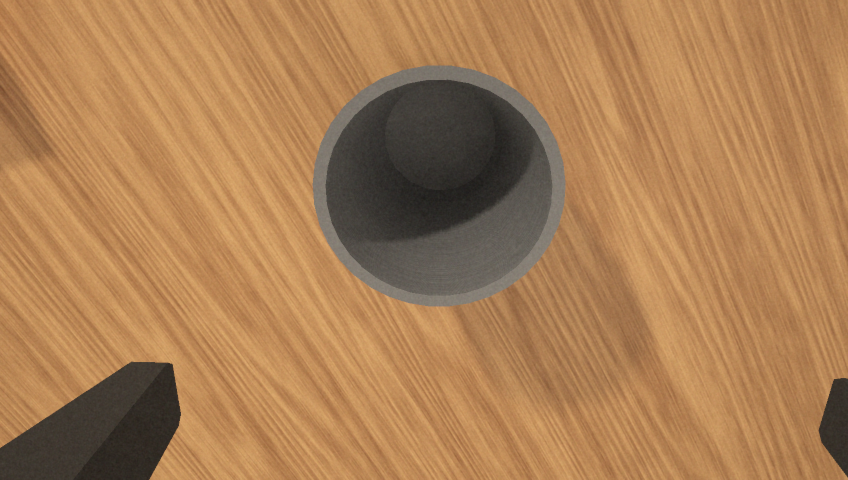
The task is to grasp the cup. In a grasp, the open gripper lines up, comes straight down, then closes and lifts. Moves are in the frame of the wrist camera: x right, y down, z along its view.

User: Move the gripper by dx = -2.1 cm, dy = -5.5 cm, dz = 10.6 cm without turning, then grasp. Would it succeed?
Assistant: Yes

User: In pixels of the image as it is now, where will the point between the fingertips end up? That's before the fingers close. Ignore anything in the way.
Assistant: [397, 154]
